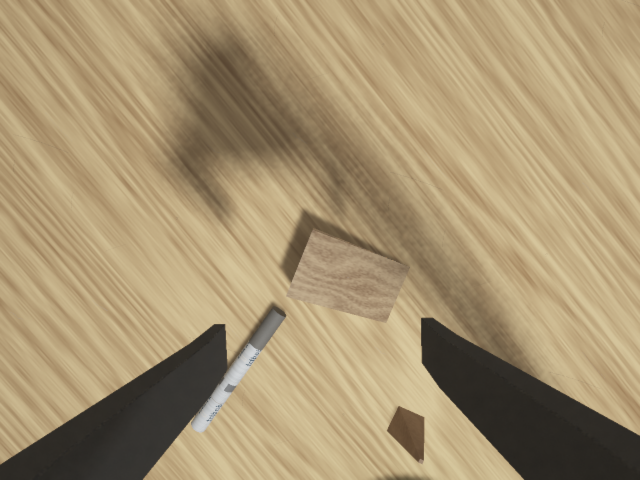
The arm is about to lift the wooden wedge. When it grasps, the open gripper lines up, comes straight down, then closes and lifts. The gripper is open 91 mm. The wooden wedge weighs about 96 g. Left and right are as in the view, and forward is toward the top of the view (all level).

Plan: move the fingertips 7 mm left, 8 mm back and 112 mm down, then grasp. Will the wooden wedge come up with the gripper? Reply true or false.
false

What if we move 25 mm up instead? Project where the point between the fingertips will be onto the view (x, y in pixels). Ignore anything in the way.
[324, 368]

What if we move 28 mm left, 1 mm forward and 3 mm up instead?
[262, 345]

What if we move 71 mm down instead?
[322, 303]

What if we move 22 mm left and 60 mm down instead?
[289, 308]

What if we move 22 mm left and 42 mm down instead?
[285, 316]

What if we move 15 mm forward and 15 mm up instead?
[324, 321]

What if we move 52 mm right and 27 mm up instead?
[458, 370]

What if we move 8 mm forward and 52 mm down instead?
[322, 299]
